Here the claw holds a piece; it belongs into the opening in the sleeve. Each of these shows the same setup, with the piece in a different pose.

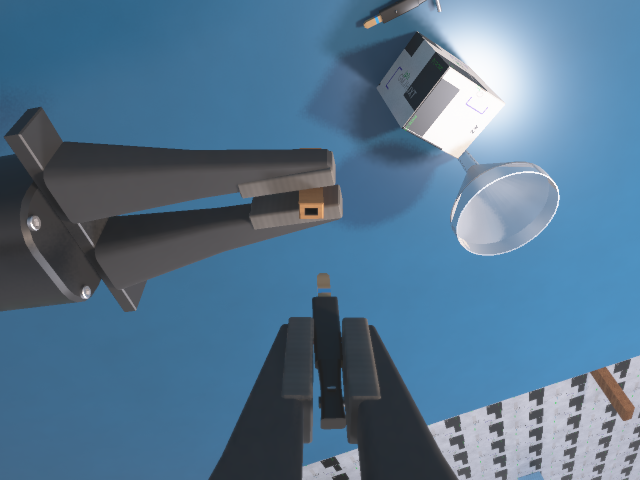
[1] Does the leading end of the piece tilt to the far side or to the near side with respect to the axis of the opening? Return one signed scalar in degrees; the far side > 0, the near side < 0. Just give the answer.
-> 0
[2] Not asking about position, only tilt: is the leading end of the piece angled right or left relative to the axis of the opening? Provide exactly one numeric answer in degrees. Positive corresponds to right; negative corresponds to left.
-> -2
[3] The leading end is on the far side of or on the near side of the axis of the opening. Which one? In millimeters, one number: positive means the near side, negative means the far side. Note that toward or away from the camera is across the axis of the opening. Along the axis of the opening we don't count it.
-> 0
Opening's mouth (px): x=311, y=211
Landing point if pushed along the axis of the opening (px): x=320, y=211
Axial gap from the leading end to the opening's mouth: 29 mm

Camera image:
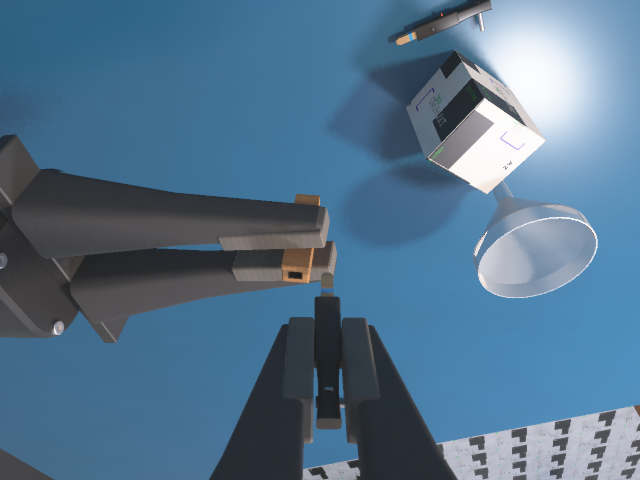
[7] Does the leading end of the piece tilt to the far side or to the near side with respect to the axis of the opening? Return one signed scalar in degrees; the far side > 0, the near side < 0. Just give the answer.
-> 3
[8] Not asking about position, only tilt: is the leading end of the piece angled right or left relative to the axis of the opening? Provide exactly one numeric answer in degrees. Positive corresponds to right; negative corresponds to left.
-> -5
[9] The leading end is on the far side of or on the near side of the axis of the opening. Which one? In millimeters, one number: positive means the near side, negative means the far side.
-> 4
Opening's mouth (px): x=295, y=275
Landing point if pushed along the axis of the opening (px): x=327, y=271
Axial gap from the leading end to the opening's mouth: 1 mm
